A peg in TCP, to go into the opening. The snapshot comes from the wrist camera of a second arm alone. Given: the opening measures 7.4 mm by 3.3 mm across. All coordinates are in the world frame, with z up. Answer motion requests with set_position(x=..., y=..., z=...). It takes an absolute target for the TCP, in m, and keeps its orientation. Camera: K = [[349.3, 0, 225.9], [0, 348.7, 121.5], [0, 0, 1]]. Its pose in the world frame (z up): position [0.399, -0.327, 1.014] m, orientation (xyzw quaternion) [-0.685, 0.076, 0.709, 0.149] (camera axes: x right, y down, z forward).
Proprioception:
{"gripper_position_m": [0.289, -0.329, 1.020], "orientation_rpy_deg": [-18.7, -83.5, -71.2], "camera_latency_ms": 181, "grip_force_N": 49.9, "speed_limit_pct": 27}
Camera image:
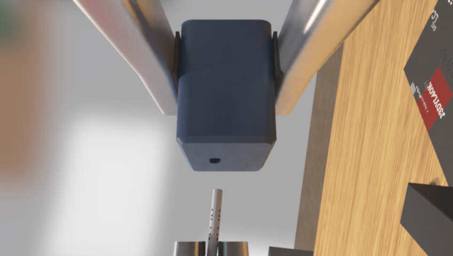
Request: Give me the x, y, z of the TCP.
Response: [0.289, -0.329, 1.020]
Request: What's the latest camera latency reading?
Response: 181 ms
